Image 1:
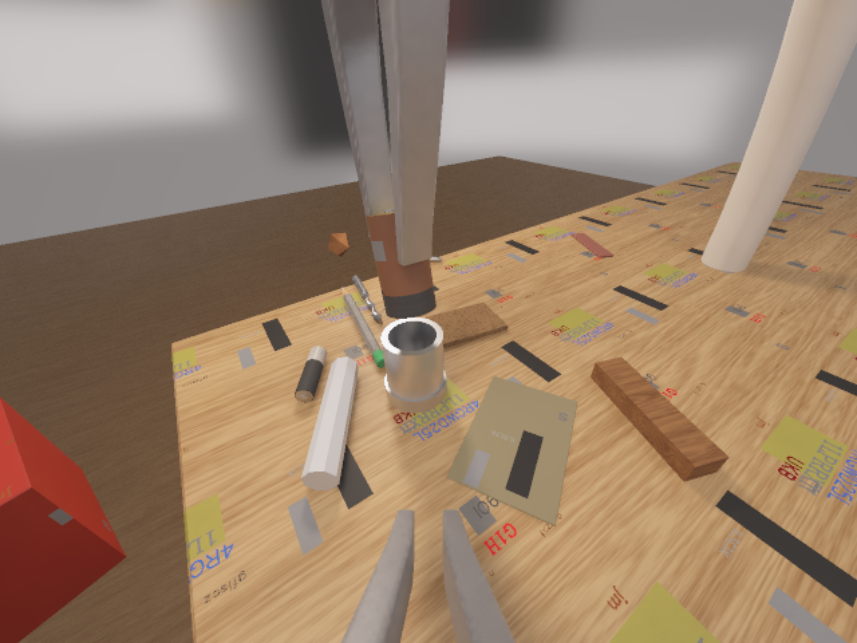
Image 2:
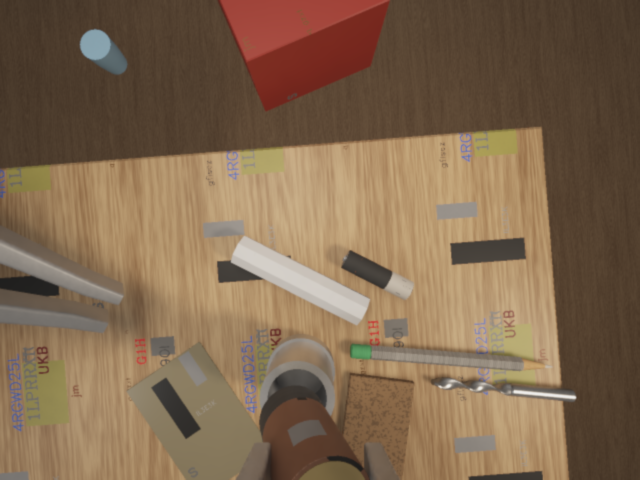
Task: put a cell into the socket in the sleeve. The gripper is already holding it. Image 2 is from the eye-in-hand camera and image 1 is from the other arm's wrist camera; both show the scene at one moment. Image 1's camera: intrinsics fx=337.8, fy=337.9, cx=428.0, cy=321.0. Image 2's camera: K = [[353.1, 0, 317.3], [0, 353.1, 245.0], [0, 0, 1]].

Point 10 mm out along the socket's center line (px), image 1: [411, 323]
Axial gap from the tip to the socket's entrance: 22.1 mm

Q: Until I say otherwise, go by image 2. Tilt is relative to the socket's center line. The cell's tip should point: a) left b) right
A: b

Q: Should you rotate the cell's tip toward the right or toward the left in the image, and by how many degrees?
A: Toward the right, 16°
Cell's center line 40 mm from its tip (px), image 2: [312, 466]
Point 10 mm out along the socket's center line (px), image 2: [296, 406]
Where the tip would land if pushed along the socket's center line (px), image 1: [413, 336]
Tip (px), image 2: [291, 417]
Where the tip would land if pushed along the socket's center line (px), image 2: [294, 398]
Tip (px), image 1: [411, 309]
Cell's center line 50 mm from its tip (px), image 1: [397, 230]
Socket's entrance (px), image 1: [412, 335]
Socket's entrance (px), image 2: [297, 398]

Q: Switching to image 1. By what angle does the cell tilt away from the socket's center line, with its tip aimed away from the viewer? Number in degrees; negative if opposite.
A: -15

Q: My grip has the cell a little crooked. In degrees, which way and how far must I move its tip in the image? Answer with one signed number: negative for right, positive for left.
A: 6°
